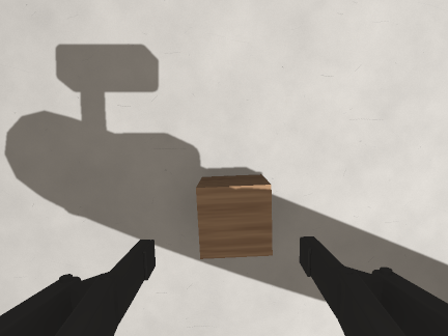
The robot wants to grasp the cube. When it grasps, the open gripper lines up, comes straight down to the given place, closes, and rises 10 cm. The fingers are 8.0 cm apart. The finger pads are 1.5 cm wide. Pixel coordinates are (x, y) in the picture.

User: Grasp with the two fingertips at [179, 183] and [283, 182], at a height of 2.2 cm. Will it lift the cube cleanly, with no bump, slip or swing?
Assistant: Yes.
